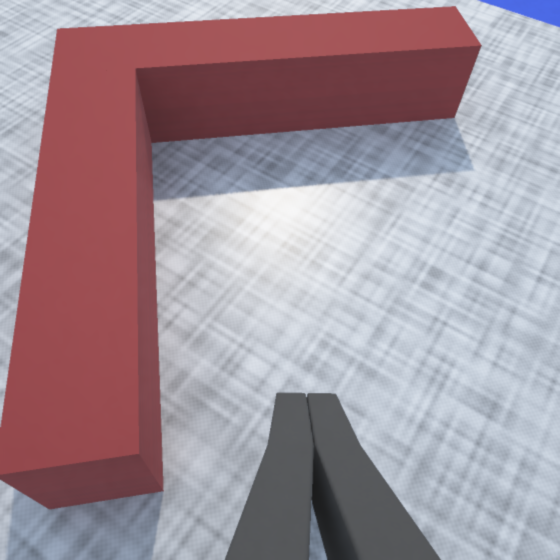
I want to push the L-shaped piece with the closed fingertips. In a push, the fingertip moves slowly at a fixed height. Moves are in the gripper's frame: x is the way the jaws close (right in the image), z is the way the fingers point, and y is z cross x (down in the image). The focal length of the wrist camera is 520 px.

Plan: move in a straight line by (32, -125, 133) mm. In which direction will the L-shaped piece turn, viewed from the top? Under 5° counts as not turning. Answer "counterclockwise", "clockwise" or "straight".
counterclockwise

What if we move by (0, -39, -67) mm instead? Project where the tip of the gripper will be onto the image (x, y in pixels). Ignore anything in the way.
(360, 379)

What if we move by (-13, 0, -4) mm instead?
(251, 426)

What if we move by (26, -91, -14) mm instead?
(466, 6)

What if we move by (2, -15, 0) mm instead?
(315, 362)
